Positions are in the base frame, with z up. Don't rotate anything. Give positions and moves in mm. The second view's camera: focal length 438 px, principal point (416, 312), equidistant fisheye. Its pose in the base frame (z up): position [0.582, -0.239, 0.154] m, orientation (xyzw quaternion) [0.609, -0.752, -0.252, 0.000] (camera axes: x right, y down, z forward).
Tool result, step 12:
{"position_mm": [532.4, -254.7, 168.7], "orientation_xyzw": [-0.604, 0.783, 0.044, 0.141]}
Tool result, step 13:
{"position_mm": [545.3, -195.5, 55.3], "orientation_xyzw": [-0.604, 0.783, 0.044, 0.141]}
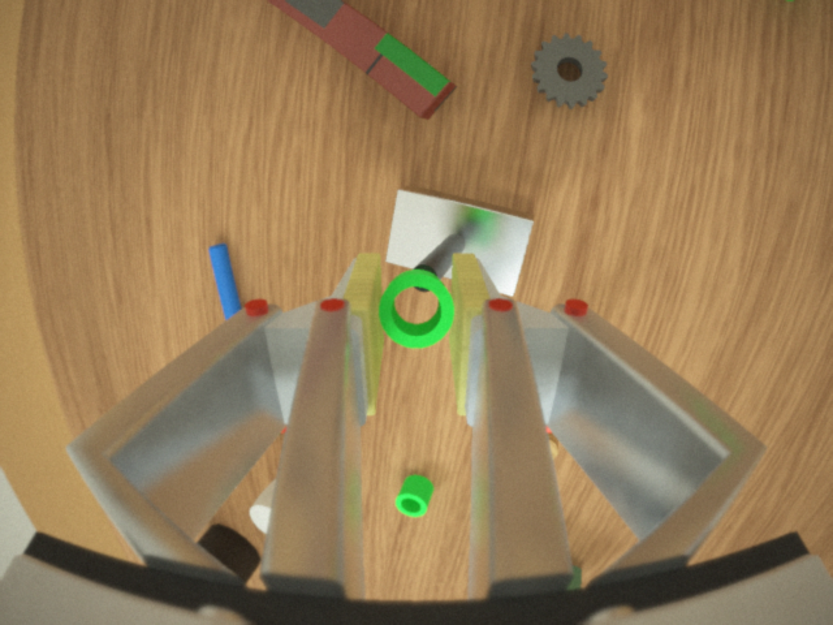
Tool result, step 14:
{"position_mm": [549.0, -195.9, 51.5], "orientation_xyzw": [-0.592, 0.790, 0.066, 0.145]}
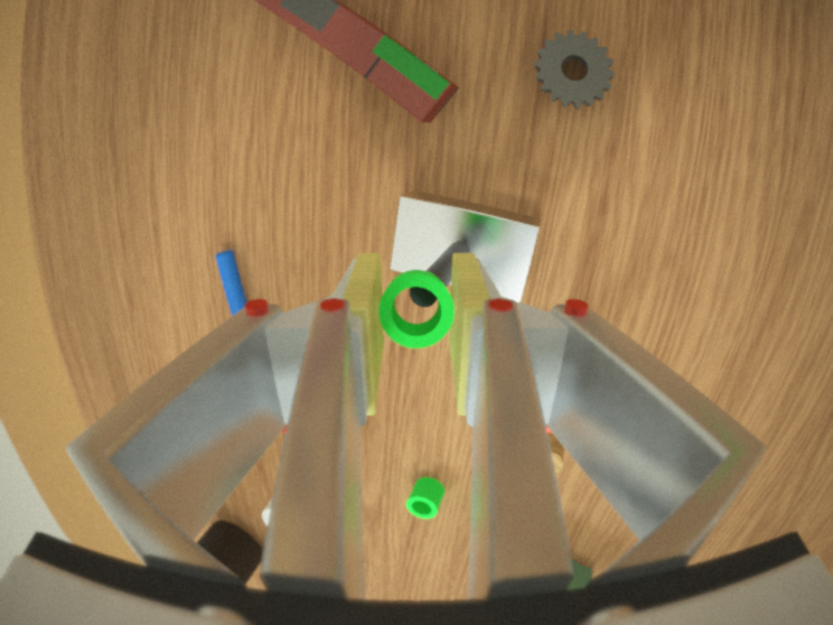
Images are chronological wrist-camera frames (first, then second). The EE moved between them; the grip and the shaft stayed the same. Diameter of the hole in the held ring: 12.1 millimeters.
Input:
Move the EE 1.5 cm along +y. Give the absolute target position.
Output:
[549.0, -180.9, 51.5]
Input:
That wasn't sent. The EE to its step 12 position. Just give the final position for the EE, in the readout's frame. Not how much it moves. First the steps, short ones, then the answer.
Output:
Now at [549.0, -195.9, 51.5]
Move by [-16.6, -58.8, 117.2]
x: 549.0 - 16.6 = 532.4
y: -195.9 - 58.8 = -254.7
z: 51.5 + 117.2 = 168.7
=> [532.4, -254.7, 168.7]
